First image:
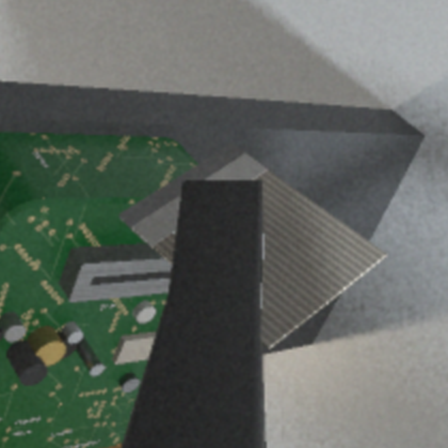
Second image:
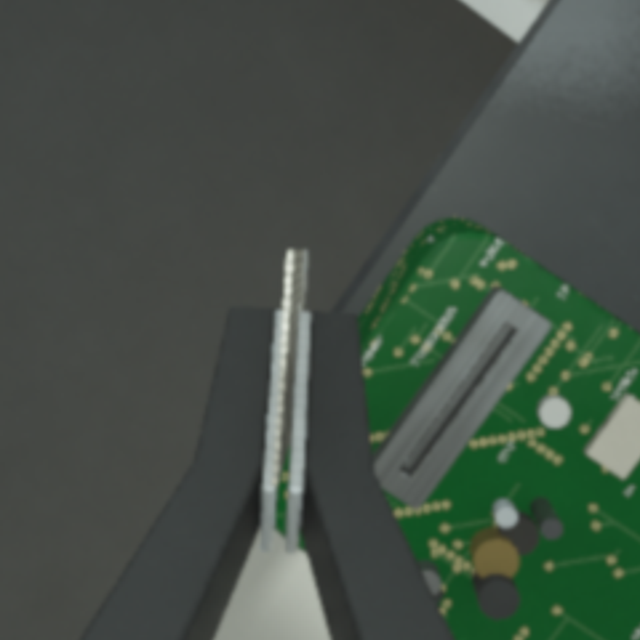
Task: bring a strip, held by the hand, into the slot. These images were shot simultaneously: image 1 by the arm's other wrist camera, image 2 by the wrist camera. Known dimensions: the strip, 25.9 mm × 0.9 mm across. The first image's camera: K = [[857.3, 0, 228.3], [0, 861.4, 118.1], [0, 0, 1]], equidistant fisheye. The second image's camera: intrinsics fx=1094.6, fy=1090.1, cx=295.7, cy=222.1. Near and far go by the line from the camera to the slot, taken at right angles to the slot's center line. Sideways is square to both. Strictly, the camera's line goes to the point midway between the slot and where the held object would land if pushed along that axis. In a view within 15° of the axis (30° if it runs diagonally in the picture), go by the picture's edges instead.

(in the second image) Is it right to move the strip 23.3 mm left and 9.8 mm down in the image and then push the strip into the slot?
No. That move goes the wrong way. Tilt the strip's back end 7 deg down in the image, pivoting on its leading end. Roll it 31 deg clockwise, as seen from its back end. Shift the strip 23.3 mm right and 9.8 mm down in the image. Then guide it straight in.
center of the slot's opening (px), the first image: [149, 277]
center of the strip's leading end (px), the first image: [177, 179]
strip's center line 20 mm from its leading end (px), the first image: [250, 237]
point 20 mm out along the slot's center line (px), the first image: [203, 345]
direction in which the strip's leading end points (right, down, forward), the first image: [-0.65, -0.44, 0.62]
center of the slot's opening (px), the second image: [458, 401]
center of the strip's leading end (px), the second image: [299, 338]
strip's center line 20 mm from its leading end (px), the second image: [291, 351]
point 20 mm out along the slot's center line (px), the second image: [476, 443]
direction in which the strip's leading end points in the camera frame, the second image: [0.05, 0.02, 1.00]
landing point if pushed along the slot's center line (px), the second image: [299, 335]
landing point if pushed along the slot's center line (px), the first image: [172, 173]
